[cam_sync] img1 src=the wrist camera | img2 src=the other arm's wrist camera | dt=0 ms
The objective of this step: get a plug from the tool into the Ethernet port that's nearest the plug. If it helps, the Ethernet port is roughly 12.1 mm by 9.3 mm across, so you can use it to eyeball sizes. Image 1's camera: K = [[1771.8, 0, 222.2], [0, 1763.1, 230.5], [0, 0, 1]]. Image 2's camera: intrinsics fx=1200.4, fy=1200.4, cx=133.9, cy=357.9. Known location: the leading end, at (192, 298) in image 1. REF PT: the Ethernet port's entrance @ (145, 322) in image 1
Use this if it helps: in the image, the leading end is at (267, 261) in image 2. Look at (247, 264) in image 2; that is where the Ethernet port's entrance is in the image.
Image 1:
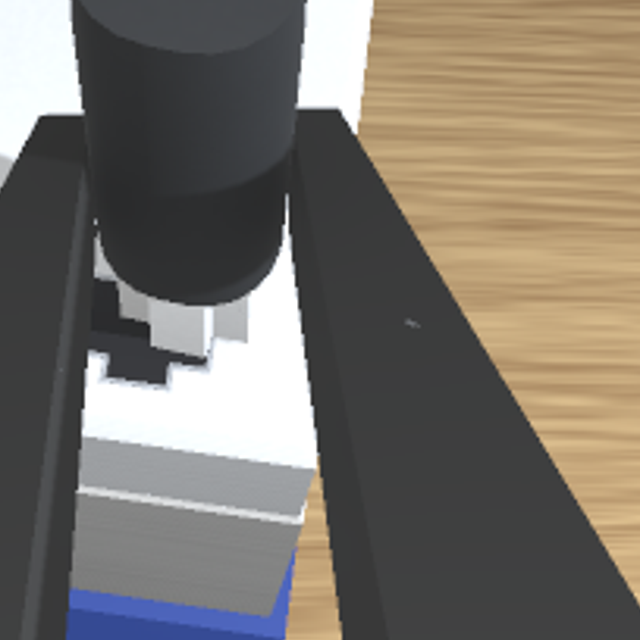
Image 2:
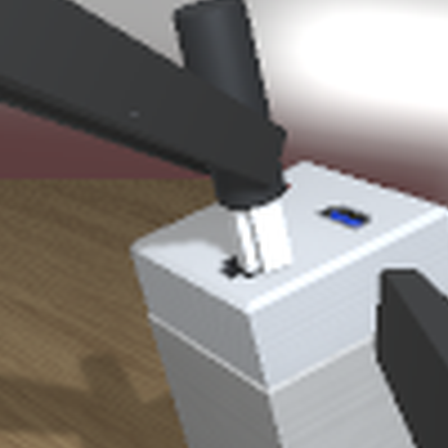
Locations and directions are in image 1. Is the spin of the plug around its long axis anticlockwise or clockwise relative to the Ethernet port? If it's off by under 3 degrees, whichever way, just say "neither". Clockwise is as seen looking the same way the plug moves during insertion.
Clockwise
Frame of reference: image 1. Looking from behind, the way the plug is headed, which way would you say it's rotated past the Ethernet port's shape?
Clockwise.
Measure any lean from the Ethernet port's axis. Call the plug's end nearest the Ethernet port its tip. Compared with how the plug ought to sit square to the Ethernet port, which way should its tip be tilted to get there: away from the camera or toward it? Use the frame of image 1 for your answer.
Away from the camera
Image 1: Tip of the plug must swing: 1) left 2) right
1
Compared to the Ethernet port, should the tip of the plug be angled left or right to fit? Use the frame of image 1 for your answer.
Left.
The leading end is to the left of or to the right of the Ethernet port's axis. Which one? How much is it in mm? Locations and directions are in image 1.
4 mm right
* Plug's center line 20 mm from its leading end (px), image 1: (191, 203)
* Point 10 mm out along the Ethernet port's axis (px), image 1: (145, 282)
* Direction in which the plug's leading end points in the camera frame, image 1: [-0.01, 0.42, 0.91]
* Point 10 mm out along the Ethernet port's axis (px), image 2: (237, 223)
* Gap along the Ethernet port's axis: 0 mm
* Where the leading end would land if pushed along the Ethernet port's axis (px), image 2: (267, 263)
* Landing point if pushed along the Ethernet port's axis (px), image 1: (192, 299)
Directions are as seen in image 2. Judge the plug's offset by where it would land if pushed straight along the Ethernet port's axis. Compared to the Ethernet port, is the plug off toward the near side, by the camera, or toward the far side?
Toward the near side, 2 mm.
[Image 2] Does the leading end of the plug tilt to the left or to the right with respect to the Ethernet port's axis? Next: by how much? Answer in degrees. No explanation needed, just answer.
1 degree left
